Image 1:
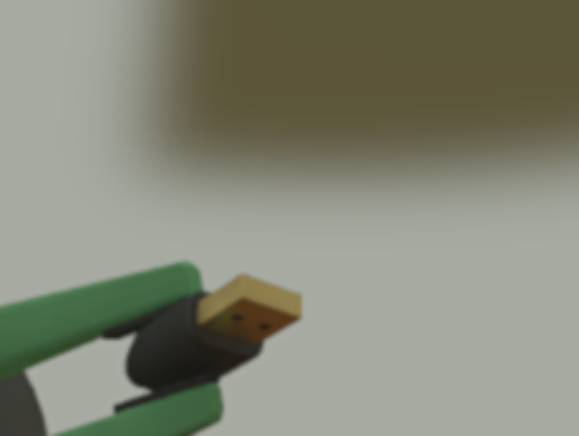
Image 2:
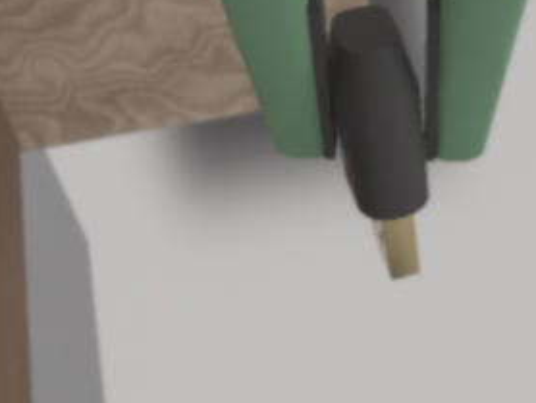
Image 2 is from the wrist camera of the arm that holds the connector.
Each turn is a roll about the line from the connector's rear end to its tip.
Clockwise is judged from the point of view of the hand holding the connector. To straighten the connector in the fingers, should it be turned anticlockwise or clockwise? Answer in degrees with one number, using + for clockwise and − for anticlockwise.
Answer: 17
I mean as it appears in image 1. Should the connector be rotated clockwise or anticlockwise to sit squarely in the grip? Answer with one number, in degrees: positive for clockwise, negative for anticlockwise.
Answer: -17
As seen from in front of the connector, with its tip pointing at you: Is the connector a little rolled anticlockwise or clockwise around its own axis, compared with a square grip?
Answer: clockwise
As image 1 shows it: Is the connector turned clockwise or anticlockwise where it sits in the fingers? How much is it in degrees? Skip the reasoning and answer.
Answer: 17° clockwise
